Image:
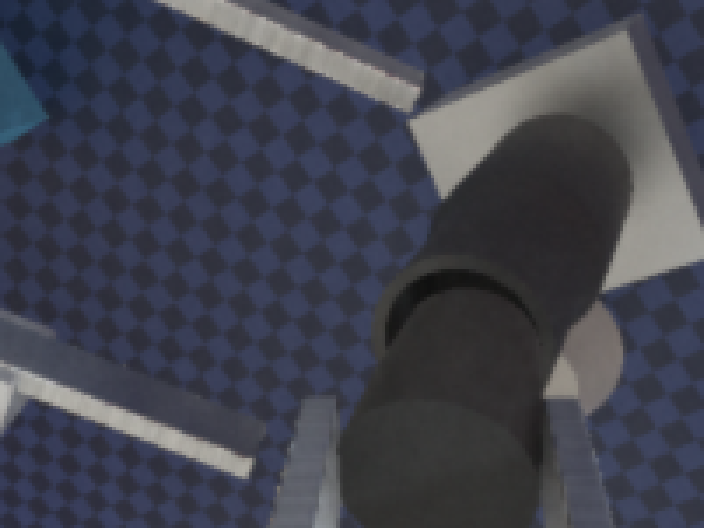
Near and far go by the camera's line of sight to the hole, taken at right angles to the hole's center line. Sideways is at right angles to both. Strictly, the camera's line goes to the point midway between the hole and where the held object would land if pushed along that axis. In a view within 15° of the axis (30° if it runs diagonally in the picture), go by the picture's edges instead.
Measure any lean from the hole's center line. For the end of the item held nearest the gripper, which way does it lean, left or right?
right

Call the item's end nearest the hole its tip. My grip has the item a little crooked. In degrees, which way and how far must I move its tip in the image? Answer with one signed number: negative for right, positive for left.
-9.0°

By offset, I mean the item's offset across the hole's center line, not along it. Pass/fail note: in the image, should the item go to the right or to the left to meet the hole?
To the left

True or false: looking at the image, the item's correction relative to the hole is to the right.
False

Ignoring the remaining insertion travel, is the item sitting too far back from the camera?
No.

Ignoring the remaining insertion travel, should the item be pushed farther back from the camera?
Yes.

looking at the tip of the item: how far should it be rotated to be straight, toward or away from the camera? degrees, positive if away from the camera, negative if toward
+6.7°

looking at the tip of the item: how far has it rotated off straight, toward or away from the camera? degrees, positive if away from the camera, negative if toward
-6.7°

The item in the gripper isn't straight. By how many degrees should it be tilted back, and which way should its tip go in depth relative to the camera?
6.7°, tip away from the camera
